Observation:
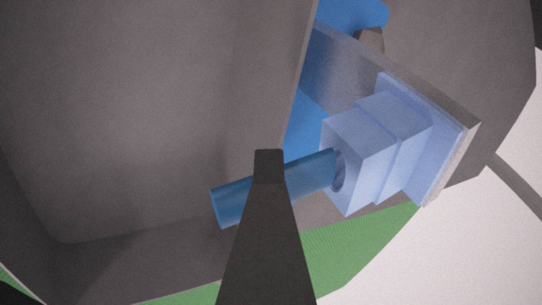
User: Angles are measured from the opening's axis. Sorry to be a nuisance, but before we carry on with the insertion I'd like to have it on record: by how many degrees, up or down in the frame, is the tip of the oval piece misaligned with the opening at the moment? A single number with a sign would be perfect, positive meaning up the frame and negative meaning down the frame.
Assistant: -3°

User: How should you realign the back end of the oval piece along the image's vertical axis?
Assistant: Tilt it down

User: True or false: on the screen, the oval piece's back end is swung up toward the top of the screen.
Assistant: True

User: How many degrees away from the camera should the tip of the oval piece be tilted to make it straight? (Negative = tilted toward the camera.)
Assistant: -2°

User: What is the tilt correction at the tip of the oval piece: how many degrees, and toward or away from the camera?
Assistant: 2° toward the camera

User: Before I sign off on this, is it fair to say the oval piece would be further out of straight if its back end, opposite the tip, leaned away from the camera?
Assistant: No

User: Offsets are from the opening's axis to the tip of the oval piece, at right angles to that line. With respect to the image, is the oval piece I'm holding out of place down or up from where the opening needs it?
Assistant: up

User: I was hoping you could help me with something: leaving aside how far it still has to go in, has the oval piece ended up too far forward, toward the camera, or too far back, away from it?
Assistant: forward

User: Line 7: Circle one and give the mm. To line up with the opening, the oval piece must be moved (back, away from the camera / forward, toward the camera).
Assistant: Back, away from the camera, 4 mm
